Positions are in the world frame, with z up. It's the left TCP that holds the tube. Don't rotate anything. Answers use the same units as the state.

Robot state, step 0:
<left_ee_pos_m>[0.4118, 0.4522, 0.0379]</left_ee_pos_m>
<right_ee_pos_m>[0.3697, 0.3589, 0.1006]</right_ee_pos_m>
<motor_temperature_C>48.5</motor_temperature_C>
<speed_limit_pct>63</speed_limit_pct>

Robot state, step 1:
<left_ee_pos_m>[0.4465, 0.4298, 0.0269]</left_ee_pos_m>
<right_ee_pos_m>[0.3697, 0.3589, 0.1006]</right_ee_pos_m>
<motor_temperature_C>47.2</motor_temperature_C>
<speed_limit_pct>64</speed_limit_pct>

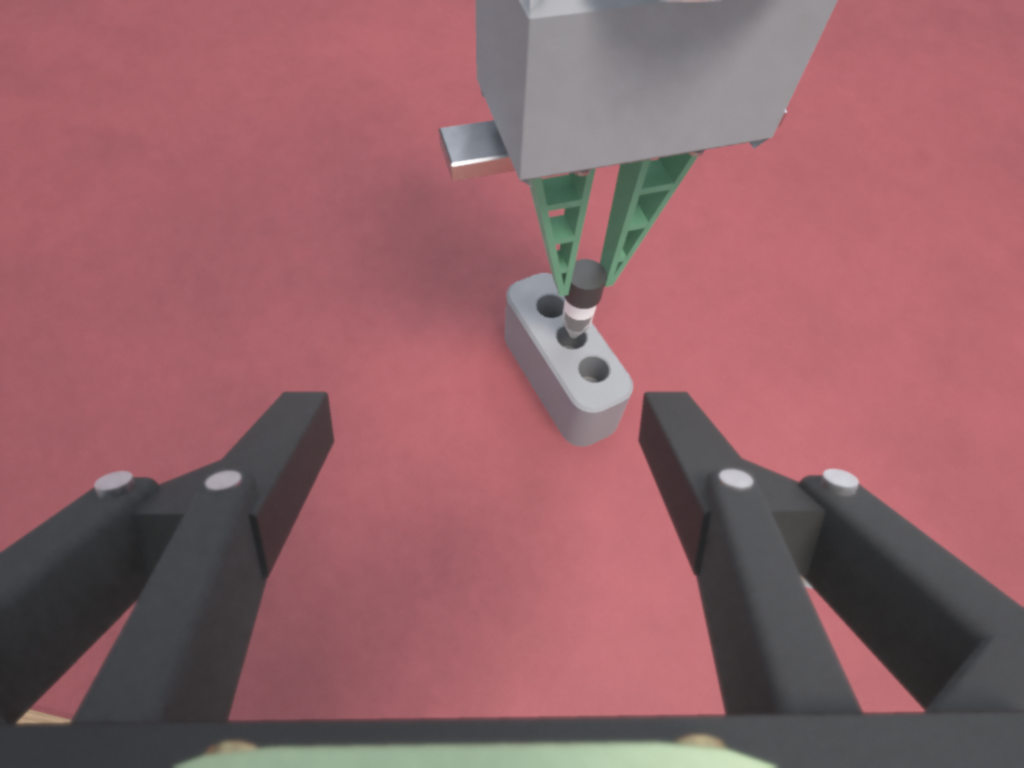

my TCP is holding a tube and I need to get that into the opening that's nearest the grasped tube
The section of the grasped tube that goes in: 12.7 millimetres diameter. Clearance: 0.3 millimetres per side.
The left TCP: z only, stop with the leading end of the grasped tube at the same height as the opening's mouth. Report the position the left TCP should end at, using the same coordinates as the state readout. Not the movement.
[0.4465, 0.4298, 0.0254]

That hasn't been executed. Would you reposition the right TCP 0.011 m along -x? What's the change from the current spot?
[-0.0110, 0.0000, 0.0000]

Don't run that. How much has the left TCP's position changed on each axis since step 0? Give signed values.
[0.0347, -0.0224, -0.0110]

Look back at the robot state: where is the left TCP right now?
[0.4465, 0.4298, 0.0269]
